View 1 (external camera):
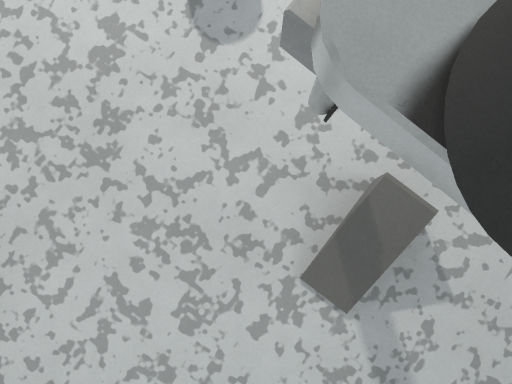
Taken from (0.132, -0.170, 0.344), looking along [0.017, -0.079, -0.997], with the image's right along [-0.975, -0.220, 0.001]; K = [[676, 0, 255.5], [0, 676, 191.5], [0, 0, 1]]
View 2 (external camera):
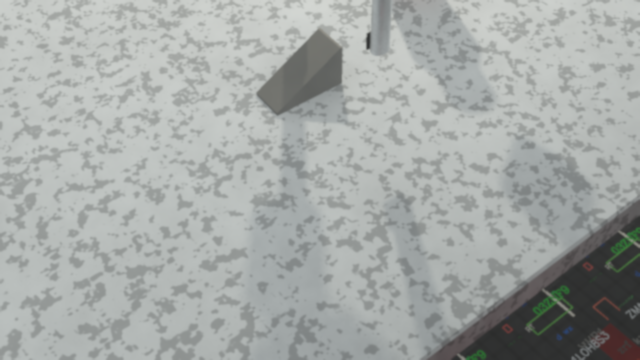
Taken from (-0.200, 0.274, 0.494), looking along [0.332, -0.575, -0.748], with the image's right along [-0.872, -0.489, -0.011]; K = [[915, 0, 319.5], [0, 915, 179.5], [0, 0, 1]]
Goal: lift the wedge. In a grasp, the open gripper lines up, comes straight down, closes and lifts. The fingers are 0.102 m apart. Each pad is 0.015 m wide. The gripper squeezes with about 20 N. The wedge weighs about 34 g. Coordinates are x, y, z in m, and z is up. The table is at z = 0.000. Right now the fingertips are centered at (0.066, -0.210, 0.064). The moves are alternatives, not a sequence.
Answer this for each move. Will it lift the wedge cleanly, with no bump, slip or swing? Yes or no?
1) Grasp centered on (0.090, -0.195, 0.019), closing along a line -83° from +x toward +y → No
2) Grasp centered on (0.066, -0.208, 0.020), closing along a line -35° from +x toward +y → Yes
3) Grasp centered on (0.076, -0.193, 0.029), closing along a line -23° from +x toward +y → Yes
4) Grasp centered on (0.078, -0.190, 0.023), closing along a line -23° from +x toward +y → Yes
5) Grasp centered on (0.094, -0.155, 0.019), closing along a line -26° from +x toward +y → No
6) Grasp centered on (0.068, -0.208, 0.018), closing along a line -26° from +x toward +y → Yes
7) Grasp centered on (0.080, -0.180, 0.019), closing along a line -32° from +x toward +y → Yes
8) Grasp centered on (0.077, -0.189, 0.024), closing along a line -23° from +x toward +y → Yes
